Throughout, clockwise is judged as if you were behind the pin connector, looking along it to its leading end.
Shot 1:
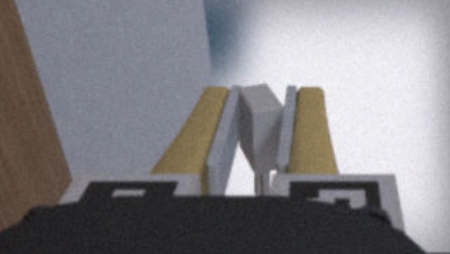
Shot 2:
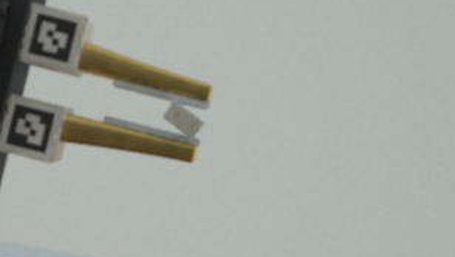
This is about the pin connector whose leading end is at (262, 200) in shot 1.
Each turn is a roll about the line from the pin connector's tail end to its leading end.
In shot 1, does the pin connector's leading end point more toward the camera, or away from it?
Away

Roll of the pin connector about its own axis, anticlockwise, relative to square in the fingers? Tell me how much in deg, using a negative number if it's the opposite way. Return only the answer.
22
